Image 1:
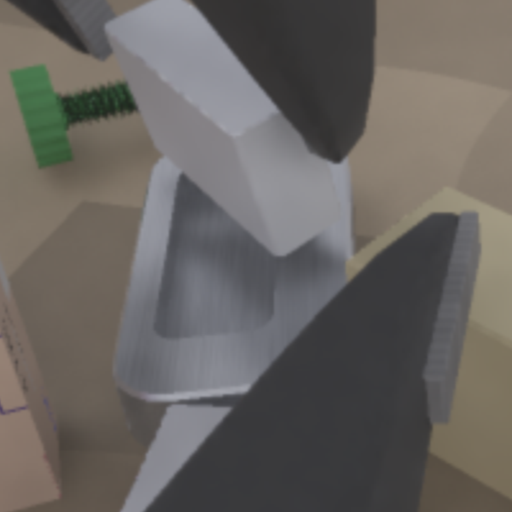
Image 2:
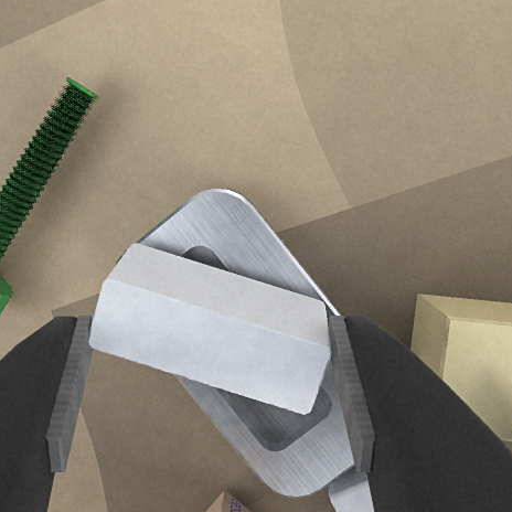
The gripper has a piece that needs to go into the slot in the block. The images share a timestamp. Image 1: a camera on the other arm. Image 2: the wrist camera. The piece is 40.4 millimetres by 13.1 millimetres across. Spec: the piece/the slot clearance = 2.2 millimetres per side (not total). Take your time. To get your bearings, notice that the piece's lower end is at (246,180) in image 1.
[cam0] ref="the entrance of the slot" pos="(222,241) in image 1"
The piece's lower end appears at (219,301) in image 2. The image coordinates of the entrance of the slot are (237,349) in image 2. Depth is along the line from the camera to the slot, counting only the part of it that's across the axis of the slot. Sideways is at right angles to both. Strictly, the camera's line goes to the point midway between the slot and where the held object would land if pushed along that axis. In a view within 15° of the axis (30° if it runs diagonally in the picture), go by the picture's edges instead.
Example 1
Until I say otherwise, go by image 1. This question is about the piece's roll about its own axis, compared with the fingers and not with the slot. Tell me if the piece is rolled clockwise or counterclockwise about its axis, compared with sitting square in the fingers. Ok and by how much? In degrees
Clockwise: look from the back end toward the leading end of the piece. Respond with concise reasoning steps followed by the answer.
Across its leading end, its midline runs from (212,200) to (278,160)
Square in the fingers, that would run from (220,204) to (271,156)
So it's rolled about 17° clockwise
Answer: 17° clockwise
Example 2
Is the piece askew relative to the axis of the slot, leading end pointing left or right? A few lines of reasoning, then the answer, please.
Leading end at (246,180)
20 mm back along its center line: (212,89)
If it were straight, that would be at (228,79)
The difference has a component of 17.6 px left
At about 6.59 px/mm, that's 17.6 / 6.59 = 2.7 mm
Its back end leans asin(2.7 / 20) = 8° that way, so its leading end points right
Answer: Right
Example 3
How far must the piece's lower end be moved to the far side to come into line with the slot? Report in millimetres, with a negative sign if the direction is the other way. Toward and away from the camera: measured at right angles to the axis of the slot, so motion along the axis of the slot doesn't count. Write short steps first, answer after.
Leading end at (246,180), slot at (222,241)
Gap along the axis ≈ 4.5 mm
Pushed straight in, it lands at (250,200)
Its miss has a component of 34.5 px to the far side
Scale that way ≈ 3.57 px/mm
Offset = 34.5 / 3.57 = 9.7 mm
Answer: -9.7
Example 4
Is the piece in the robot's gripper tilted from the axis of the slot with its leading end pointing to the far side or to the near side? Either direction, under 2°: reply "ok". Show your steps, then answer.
If it were straight, the piece would be seen about 55° from end-on
It's seen about 50° from end-on
Its back end leans 55 - 50 = 5° to the near side, so its leading end points to the far side
Answer: Far side
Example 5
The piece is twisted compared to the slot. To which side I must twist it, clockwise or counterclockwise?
Clockwise
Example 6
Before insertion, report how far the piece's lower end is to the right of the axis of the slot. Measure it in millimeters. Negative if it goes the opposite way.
5.6
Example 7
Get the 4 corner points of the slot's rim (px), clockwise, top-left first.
(179,166), (280,158), (272,328), (151,341)
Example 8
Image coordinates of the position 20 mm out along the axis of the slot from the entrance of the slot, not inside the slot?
(201,141)
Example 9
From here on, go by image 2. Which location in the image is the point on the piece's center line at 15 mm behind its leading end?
(213,326)
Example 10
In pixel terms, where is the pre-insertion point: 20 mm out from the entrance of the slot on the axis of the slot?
(234,371)
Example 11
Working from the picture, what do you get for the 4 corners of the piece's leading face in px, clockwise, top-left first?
(131,240), (327,302), (305,361), (114,301)
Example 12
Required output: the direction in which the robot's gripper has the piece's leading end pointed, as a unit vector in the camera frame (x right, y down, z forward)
[0.09, -0.29, 0.95]
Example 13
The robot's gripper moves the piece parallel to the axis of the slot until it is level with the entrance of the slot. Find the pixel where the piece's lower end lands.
(221,298)
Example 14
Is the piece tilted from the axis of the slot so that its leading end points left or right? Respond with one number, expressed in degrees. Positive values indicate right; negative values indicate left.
1
